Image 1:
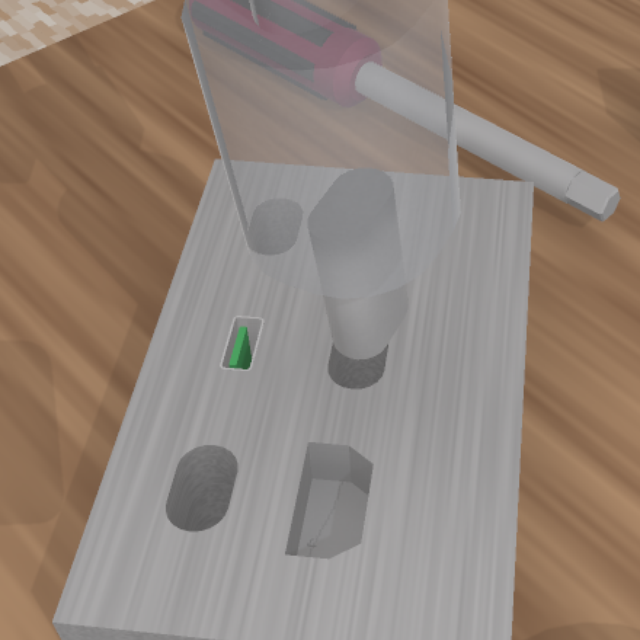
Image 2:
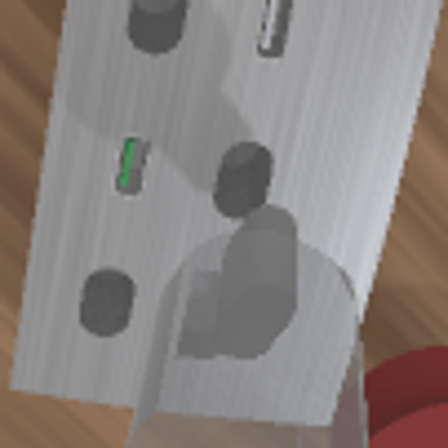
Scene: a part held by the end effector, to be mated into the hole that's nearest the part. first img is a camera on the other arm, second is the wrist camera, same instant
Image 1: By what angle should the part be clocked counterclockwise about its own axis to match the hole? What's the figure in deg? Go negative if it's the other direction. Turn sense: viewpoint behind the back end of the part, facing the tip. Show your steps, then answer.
Across its tip, its midline runs from [348, 317] to [395, 332]
Matched to the hole, that would run from [345, 324] to [397, 325]
So it's rolled about 20° clockwise
=> 20
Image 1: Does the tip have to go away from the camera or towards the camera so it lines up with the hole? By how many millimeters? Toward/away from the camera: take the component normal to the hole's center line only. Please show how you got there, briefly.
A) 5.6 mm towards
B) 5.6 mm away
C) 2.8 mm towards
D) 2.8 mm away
Image 1: tip at [371, 324], hole at [358, 352]
Image 2: tip at [259, 239], hole at [243, 181]
Let g be the gap along the axis, d the offset away from image 1's camera, and s the offset to the right in image 1
s ≈ 2.4 mm
In image 1 it looks 4.6 mm out along the axis: 0.67 g + 0.74 d - 0.01 s = 4.6
In image 2 it looks 11.2 mm out along the axis: 0.46 g - 0.88 d + 0.13 s = 11.2
Solving: g = 13.0 mm, d = -5.6 mm
=> B
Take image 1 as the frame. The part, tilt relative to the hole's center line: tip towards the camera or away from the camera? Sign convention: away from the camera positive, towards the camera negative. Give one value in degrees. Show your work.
If it were straight, the part would be seen about 44° from end-on
It's seen about 42° from end-on
Its back end leans 44 - 42 = 2° towards the camera, so its tip points away from the camera
=> 2
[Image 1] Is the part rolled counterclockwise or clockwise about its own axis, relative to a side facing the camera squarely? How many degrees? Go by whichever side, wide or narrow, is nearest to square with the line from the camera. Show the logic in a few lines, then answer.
Across its tip, its midline runs from [348, 317] to [395, 332]
Square to the camera, that would run from [345, 329] to [397, 320]
So it's rolled about 35° clockwise
=> clockwise, 35 degrees
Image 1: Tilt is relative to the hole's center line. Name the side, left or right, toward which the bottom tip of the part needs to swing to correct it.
left
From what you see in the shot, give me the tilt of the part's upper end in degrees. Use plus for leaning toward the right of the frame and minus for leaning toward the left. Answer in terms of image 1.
-6°
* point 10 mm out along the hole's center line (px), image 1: [357, 314]
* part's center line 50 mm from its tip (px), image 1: [327, 69]
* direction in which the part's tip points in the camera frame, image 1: [0.10, 0.60, 0.80]
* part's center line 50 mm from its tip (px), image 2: [248, 412]
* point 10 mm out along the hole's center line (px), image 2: [246, 205]
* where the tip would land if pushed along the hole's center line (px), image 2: [255, 205]
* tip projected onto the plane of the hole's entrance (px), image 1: [372, 375]
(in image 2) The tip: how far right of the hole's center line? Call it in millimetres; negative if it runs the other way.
1.5
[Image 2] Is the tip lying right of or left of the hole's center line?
right
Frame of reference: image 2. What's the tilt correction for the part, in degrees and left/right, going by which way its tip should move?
6° left
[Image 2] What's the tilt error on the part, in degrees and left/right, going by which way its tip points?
6° right
